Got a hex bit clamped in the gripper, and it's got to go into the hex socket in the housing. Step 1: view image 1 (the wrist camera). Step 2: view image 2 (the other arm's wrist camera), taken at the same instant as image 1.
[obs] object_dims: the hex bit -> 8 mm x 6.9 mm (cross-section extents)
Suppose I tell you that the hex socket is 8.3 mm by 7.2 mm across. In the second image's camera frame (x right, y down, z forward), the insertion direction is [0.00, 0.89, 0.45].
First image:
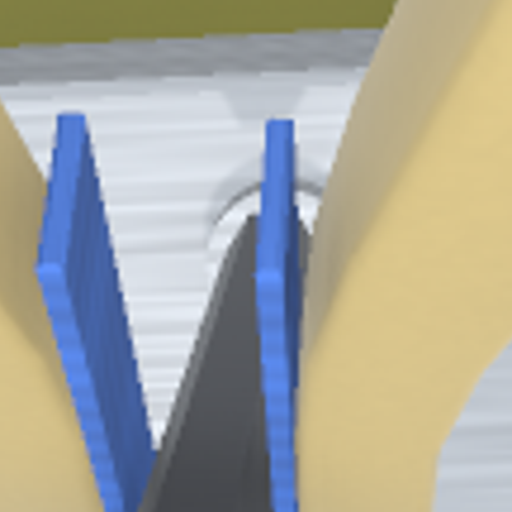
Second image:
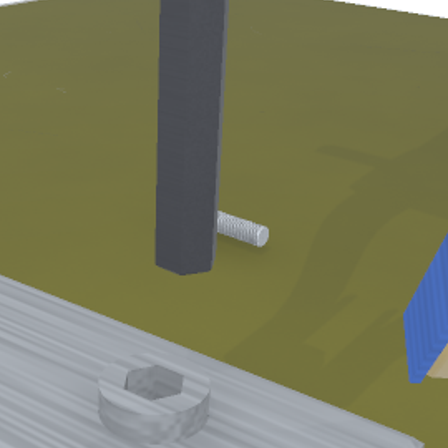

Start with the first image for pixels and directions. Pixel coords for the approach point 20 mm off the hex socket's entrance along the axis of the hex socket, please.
(266, 333)
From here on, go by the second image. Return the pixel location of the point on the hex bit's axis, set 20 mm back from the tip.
(191, 103)
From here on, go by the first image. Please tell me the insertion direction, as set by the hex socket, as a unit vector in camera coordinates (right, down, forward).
[0.07, -0.37, 0.93]
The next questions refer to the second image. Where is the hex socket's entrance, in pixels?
(154, 382)
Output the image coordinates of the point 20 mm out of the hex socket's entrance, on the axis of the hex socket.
(157, 237)
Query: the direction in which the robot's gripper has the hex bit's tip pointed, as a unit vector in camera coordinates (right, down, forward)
[0.00, 0.89, 0.45]
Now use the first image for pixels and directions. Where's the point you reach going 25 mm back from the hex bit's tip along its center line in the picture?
(249, 351)
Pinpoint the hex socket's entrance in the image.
(282, 264)
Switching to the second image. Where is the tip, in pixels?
(185, 263)
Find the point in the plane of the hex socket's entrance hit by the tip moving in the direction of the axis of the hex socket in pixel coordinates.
(181, 366)
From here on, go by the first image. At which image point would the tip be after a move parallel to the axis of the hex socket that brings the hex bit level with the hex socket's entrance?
(284, 207)
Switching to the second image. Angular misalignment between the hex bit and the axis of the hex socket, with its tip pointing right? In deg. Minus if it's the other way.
0.0
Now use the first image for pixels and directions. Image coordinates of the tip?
(273, 252)
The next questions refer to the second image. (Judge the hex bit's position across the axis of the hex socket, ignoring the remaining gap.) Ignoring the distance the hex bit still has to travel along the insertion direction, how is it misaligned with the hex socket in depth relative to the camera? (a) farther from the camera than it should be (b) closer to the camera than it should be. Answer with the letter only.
a
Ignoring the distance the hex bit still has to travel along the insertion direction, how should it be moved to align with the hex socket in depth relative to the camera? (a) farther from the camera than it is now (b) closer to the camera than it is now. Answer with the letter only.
b
